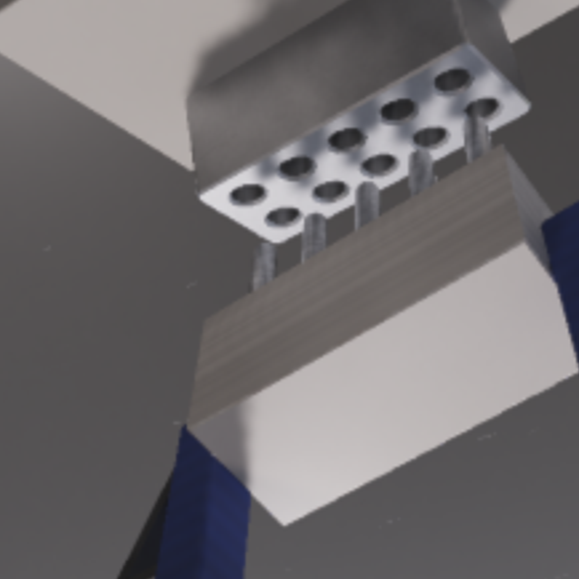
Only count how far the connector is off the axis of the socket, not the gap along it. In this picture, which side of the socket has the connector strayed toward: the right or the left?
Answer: It has strayed toward the right.

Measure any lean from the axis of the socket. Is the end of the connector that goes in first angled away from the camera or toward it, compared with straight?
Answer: away

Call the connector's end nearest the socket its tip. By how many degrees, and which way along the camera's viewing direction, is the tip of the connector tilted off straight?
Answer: 26° away from the camera

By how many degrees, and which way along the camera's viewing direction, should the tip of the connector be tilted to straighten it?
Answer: 26° toward the camera

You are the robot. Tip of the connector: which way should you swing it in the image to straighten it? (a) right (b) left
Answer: b

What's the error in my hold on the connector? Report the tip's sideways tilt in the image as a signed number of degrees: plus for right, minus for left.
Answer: 5°

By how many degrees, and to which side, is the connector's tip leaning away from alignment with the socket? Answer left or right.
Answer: 5 degrees, right

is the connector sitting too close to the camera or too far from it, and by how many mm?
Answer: too far from the camera, 1.7 mm

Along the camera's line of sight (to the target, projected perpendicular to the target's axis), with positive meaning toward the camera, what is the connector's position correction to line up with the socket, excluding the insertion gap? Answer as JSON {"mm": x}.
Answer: {"mm": 1.7}
